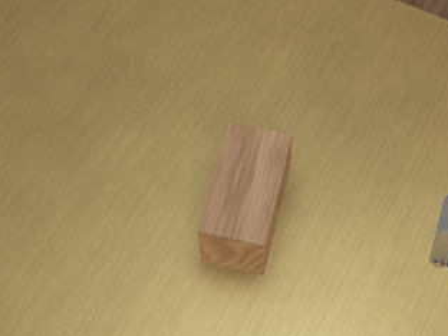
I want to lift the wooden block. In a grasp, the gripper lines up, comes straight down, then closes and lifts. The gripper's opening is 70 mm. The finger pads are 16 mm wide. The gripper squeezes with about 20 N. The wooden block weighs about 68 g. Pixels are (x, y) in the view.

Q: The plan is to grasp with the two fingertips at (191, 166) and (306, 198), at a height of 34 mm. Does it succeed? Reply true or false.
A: true
